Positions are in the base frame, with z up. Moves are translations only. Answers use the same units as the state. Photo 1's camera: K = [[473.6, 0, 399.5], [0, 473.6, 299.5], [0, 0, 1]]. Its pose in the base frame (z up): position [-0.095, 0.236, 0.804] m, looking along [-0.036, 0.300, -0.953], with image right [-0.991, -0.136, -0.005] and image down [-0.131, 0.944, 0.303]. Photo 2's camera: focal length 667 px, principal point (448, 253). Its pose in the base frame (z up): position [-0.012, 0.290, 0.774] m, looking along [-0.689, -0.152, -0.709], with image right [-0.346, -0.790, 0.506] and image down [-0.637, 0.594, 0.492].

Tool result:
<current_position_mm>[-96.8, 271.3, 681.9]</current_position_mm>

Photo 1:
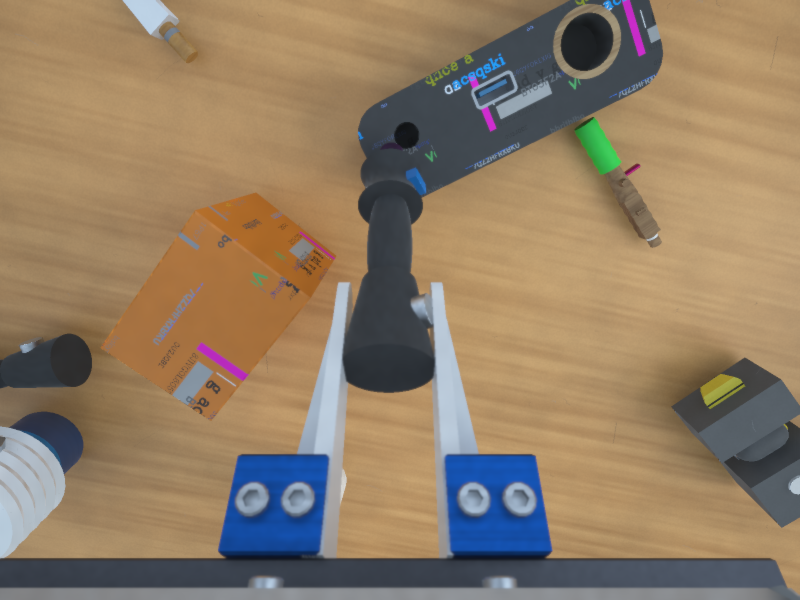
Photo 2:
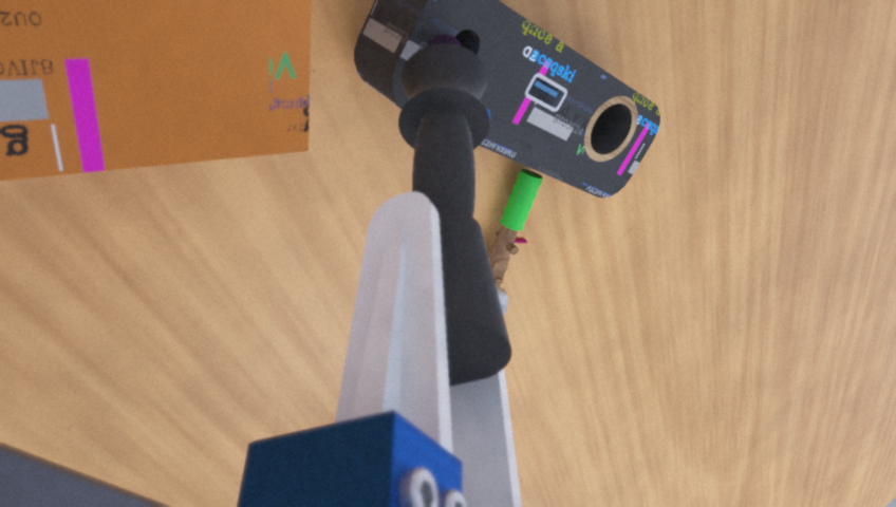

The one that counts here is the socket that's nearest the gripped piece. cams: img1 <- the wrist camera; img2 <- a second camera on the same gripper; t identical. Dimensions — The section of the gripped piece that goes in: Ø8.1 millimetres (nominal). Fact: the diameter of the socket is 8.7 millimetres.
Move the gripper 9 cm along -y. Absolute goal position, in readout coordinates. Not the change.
[-96.8, 181.3, 681.9]
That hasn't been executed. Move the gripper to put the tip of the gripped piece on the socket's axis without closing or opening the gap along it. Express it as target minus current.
[-4.4, -6.1, 0.0]
